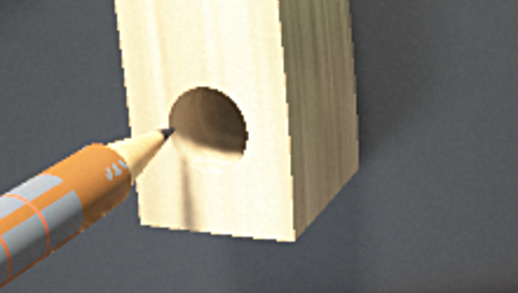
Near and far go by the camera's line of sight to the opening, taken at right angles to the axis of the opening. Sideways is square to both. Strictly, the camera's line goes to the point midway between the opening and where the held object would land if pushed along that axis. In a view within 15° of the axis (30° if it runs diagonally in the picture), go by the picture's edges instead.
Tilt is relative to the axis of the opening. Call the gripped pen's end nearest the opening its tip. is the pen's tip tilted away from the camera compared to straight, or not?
yes

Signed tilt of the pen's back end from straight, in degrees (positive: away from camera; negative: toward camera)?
-2°

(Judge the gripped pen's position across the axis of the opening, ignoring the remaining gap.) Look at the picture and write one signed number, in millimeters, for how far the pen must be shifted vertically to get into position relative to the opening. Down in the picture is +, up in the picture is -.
+3 mm

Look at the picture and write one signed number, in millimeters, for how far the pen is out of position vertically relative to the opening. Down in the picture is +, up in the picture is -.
-3 mm

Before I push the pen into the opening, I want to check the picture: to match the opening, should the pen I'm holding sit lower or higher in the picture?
lower

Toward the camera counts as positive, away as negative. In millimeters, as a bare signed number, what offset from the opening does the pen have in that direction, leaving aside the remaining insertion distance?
-4

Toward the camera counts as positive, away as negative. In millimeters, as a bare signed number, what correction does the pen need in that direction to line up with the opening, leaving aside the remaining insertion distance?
4
